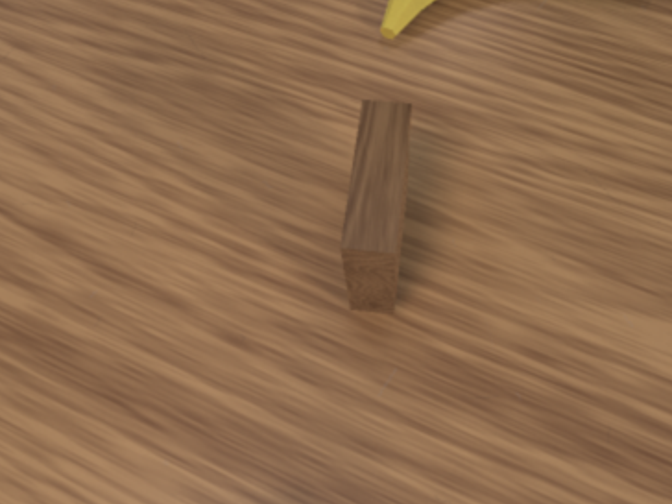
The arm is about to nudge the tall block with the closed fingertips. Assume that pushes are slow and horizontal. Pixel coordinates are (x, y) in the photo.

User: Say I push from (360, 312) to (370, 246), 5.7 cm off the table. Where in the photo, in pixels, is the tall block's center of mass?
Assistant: (379, 213)

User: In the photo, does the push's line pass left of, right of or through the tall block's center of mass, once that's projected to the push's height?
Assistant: Through it

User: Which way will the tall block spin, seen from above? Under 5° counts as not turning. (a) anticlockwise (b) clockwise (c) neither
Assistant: c
